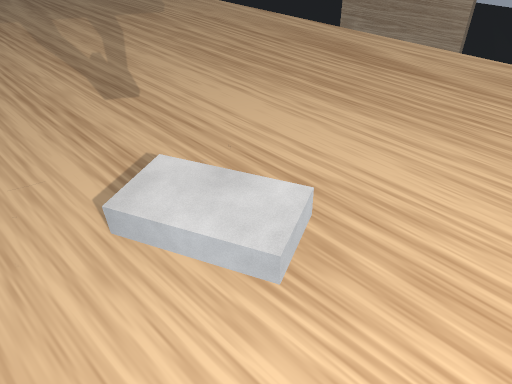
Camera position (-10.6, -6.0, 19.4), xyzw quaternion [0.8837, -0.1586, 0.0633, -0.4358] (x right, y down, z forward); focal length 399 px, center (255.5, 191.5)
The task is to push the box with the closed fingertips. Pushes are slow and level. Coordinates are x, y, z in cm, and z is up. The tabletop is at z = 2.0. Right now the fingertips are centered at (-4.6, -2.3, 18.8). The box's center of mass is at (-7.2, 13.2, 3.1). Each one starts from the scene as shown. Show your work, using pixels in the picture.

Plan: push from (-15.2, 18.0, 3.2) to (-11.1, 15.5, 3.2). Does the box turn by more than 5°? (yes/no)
Center of mass: (211, 210)
Path: (76, 194) to (143, 202)
The line of the push goes through the center of mass.
That leaves almost no lever to turn it.
Answer: no

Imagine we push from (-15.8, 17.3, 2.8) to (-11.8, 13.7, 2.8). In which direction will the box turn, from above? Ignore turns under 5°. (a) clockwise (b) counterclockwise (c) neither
Center of mass: (211, 210)
Path: (69, 207) to (137, 227)
Looking along the push, its line passes 2.7 cm right of the center of mass.
Pushing on the right turns it counterclockwise.
Answer: b

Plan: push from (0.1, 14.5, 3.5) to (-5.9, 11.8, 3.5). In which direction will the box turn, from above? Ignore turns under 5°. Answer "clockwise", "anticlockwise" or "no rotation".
Center of mass: (211, 210)
Path: (307, 170) to (237, 215)
Looking along the push, its line passes 1.8 cm left of the center of mass.
Pushing on the left turns it clockwise.
Answer: clockwise

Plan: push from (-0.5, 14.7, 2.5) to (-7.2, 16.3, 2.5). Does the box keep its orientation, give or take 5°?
Center of mass: (211, 210)
Path: (297, 182) to (200, 190)
Looking along the push, its line passes 3.0 cm right of the center of mass.
Pushing on the right turns it counterclockwise.
Answer: No

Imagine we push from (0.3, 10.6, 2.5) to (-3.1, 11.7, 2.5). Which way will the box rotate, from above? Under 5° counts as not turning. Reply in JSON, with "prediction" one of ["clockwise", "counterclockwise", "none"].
Center of mass: (211, 210)
Path: (336, 214) to (279, 217)
Looking along the push, its line passes 0.2 cm left of the center of mass.
That leaves almost no lever to turn it.
Answer: {"prediction": "none"}

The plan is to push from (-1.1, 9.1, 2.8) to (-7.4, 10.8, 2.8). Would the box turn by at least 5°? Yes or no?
Center of mass: (211, 210)
Path: (328, 232) to (219, 240)
Looking along the push, its line passes 2.4 cm left of the center of mass.
Pushing on the left turns it clockwise.
Answer: Yes
